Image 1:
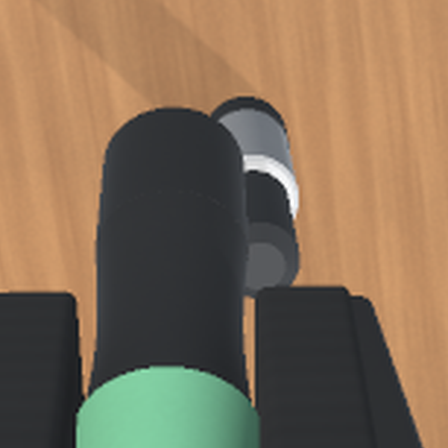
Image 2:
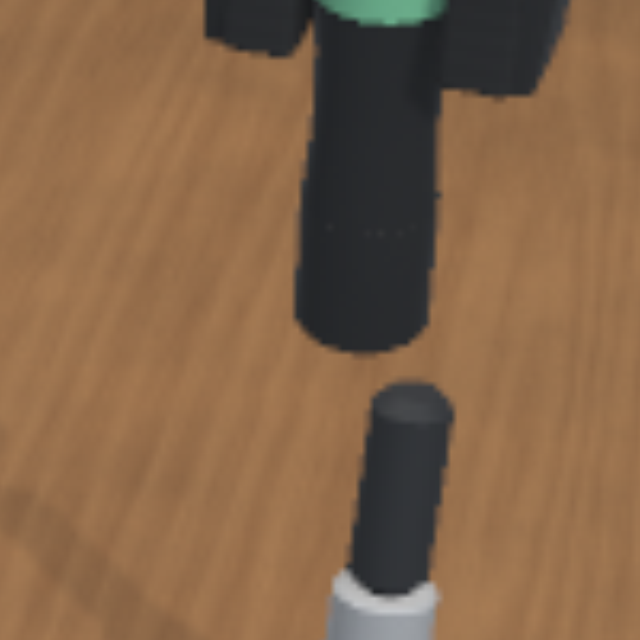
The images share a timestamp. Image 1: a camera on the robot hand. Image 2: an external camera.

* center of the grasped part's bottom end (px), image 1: x=173, y=167
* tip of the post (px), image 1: x=260, y=266
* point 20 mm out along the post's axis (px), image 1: x=267, y=331
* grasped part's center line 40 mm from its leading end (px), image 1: x=168, y=394
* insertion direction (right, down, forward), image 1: [-0.01, -0.35, 0.94]
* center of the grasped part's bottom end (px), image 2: x=361, y=313
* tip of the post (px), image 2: x=415, y=390
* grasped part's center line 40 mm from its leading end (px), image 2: x=382, y=29
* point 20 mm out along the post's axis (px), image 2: x=439, y=230
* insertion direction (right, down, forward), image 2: [-0.06, 0.87, 0.50]
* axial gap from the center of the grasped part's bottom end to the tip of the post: 2.4 mm
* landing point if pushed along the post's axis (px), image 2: x=358, y=332
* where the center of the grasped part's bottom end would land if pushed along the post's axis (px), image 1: x=173, y=161

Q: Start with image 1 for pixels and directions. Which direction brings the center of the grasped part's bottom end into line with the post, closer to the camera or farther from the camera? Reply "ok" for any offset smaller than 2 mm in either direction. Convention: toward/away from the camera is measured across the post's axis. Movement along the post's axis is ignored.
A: farther

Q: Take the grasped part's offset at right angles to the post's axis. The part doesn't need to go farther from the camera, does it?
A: Yes, it does.

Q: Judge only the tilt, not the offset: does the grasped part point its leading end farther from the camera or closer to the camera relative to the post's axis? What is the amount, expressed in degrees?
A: closer, 15°

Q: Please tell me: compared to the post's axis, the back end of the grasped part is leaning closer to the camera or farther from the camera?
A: farther

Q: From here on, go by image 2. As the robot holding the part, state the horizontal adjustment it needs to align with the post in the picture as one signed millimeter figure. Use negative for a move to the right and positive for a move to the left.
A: -7.5 mm

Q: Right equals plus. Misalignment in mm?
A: -7.5 mm
